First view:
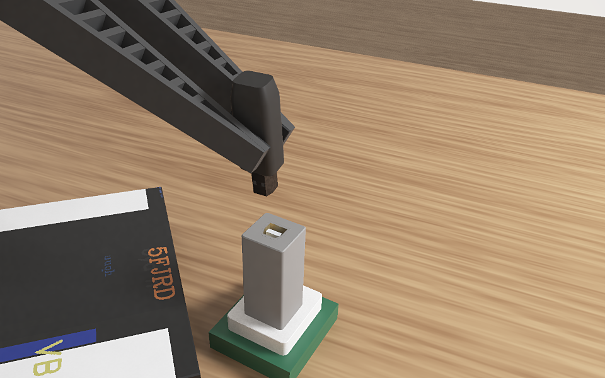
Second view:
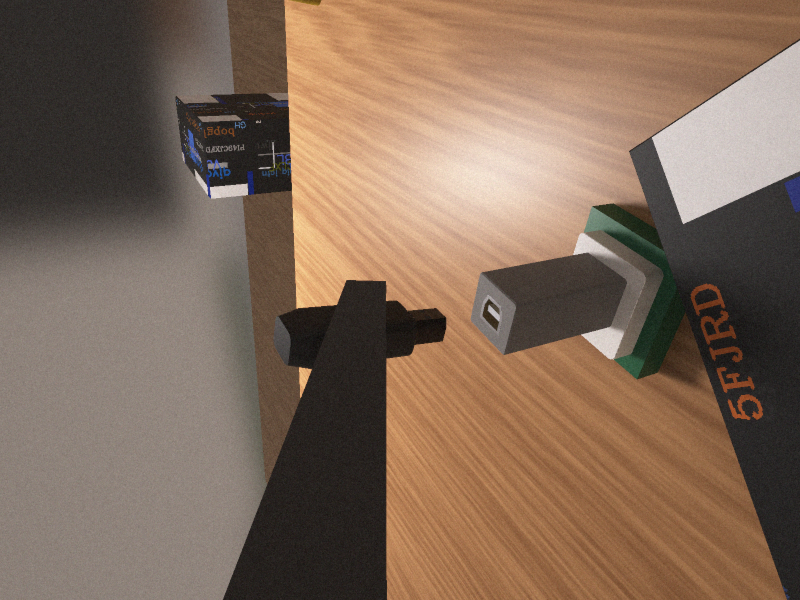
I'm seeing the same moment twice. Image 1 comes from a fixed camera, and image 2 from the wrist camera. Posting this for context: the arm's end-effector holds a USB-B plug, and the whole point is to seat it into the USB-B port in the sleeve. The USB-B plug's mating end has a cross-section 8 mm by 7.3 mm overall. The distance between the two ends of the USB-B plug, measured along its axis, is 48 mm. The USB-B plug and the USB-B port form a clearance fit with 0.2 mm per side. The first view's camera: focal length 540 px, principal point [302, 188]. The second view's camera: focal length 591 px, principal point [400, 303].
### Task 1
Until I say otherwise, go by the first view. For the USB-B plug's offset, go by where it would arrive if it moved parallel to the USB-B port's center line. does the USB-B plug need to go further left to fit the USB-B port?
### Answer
no
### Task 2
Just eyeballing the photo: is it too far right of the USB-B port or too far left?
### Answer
It's too far left.
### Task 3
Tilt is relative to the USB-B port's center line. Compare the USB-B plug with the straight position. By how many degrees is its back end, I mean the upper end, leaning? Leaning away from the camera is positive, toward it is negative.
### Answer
-6.1°
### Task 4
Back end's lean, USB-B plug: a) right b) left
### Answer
b
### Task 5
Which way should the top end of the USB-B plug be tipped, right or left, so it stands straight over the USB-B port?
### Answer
It should be tipped right.
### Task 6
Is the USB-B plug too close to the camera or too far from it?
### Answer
Too close
